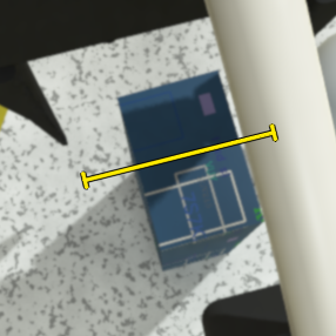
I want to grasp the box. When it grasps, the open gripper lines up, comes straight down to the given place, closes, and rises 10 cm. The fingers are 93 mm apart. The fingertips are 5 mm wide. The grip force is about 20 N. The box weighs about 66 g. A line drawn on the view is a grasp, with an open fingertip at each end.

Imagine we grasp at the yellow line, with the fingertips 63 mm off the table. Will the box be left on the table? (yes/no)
no
